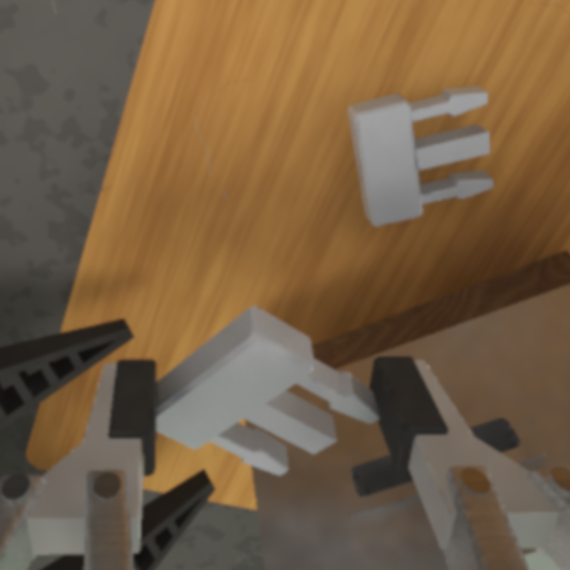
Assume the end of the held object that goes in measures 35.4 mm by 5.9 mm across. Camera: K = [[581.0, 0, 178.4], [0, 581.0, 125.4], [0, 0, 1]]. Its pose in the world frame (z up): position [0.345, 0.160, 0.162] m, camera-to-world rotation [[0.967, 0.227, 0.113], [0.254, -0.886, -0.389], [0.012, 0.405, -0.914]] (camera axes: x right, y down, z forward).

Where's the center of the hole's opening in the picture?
[431, 457]
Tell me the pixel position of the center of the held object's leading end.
[324, 435]
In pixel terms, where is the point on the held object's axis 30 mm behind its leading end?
[219, 380]
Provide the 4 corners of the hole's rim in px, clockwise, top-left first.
[348, 467], [505, 415], [523, 445], [358, 498]
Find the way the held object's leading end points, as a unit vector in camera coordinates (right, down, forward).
[0.80, 0.53, 0.27]
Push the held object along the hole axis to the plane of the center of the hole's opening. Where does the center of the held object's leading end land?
[345, 471]
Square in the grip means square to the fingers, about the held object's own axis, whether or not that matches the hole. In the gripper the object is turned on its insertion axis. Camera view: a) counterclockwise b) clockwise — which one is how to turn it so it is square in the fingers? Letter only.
a
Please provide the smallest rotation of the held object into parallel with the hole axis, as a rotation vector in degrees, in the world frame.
[-1, -1, -27]
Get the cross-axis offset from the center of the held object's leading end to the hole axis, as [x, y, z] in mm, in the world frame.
[14.6, 12.8, 3.1]
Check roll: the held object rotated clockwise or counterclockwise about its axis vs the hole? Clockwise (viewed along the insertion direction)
Clockwise
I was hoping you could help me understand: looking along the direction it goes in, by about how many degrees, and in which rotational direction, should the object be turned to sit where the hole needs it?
9° counterclockwise
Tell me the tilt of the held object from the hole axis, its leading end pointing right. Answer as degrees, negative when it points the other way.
27
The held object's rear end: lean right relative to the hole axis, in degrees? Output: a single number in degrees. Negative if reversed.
-27
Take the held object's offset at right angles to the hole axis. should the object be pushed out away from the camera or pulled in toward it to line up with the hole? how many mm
pulled in toward the camera, 5.7 mm
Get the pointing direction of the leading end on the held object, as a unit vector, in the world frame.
[0.93, -0.37, -0.02]
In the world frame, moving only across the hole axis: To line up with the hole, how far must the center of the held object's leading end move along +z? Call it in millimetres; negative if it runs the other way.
3.1
